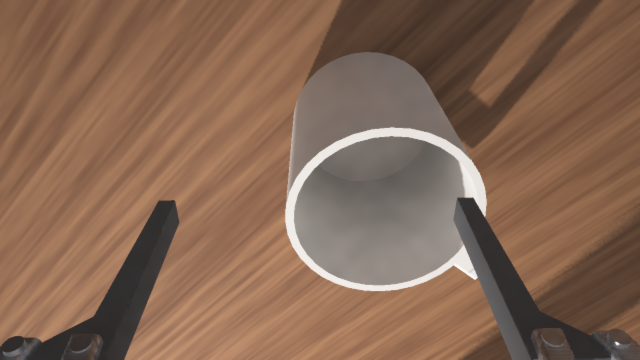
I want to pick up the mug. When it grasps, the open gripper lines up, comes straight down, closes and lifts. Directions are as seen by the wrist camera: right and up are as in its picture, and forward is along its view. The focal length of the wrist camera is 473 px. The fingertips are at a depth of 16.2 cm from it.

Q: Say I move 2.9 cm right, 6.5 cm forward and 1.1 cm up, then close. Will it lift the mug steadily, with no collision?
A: Yes.
